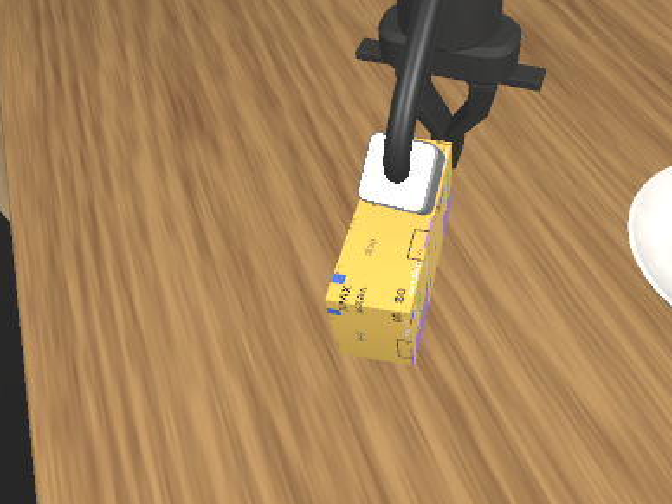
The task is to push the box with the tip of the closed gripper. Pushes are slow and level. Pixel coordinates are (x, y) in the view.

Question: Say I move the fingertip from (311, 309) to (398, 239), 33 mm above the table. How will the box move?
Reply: It slides, and turns counterclockwise by about 20° (seen from above).
